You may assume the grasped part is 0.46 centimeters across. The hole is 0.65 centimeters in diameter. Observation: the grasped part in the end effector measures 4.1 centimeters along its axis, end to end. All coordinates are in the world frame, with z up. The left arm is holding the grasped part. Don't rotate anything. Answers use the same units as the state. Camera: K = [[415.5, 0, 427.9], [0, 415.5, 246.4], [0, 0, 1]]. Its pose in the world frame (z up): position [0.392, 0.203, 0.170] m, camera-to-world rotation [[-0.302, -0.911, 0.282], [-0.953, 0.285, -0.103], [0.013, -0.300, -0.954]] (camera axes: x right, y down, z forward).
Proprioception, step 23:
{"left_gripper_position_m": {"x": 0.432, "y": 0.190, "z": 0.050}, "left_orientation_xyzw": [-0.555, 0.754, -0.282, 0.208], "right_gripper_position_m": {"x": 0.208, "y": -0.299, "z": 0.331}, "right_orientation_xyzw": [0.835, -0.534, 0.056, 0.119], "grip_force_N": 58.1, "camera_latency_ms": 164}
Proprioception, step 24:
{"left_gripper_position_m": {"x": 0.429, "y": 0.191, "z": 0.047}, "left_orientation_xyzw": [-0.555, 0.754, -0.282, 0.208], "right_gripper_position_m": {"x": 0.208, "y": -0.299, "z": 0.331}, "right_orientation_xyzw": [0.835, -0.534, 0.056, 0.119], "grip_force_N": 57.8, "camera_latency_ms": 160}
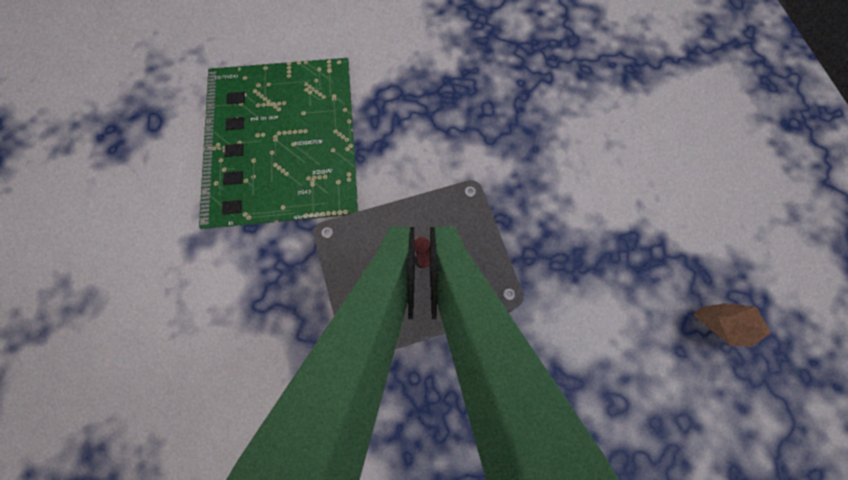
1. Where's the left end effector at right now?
{"x": 0.429, "y": 0.191, "z": 0.047}
